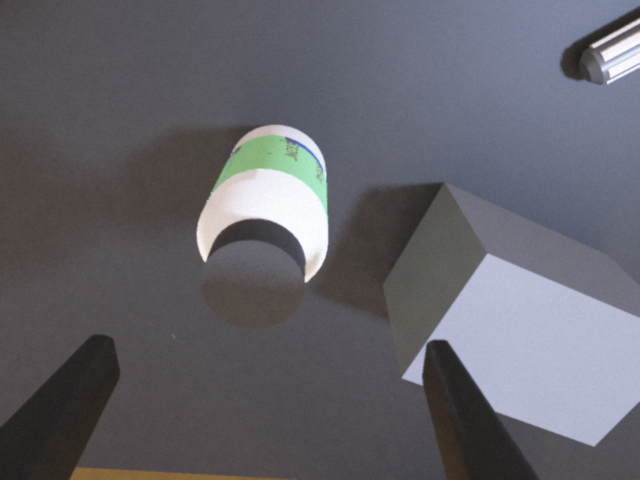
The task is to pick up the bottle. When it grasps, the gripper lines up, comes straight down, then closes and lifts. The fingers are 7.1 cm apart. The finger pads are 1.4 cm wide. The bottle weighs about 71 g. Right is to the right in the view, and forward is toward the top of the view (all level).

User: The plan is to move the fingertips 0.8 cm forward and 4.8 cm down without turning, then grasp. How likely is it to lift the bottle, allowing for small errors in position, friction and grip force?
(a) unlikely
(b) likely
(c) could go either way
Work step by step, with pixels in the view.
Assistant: Open fingertips: (168, 231) and (399, 235)
Their height above the table: 6.4 cm
Way in: clear.
The fingers overlap it by 2.5 cm from their tips.
Width at the pads: 3.8 cm
Once gripped, the pads press on it about 30° from head-on.
Weight: about 71 g
Center of mass: (268, 211), 0.4 cm horizontally from the middle of where it's gripped
The pads can hold that.
Answer: b
